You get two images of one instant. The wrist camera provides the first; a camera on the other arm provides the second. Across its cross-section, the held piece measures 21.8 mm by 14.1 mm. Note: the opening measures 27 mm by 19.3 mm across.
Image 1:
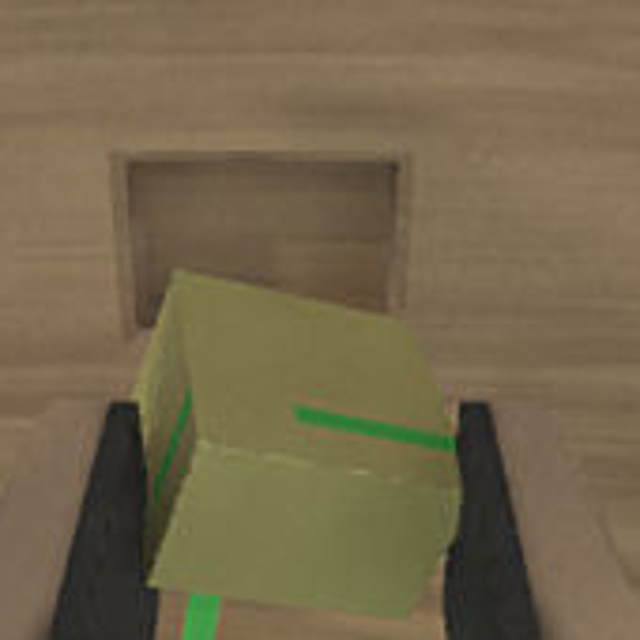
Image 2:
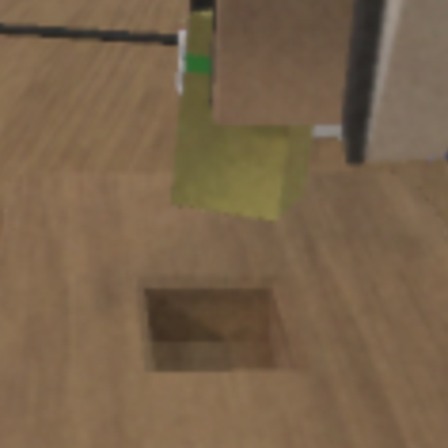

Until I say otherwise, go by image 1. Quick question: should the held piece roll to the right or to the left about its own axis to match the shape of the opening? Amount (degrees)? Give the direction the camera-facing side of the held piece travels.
19 degrees left
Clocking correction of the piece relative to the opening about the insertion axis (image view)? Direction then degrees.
CCW 19 deg
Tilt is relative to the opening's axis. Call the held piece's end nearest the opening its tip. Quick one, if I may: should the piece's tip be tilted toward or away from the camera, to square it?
Away
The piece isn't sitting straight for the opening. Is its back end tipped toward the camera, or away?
Away
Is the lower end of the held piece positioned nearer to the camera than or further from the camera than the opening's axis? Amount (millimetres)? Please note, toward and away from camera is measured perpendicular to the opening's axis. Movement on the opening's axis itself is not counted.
2 mm further
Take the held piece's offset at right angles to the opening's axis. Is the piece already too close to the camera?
No
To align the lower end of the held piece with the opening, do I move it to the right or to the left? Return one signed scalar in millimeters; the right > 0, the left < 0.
-2
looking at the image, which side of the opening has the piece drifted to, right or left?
right
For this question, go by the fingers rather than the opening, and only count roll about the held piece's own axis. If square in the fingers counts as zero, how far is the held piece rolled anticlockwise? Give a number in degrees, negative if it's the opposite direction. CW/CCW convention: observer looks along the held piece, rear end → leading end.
-21
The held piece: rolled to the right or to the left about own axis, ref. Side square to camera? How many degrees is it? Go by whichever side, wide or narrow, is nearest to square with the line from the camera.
30 degrees right
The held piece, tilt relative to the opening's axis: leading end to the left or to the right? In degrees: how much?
10 degrees left
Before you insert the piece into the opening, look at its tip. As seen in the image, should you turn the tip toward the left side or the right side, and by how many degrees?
The right side, 10 degrees
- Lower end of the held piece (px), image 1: (269, 360)
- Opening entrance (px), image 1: (261, 253)
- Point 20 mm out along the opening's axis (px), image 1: (252, 348)
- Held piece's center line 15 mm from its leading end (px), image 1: (294, 467)
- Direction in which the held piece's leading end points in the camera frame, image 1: [-0.16, -0.70, 0.69]
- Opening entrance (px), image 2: (217, 320)
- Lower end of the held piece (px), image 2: (240, 199)
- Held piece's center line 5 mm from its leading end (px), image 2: (245, 161)
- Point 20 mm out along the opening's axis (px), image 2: (223, 184)
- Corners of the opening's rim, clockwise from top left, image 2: (144, 280), (272, 279), (299, 364), (154, 366)
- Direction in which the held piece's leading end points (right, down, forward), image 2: [-0.12, 0.91, 0.39]
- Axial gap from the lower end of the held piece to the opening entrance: 17 mm
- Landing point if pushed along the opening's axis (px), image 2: (235, 315)
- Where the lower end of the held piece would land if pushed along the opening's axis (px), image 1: (275, 276)
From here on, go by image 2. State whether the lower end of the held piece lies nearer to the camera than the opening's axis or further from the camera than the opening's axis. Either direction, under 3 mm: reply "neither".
neither
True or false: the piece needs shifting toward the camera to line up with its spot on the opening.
True
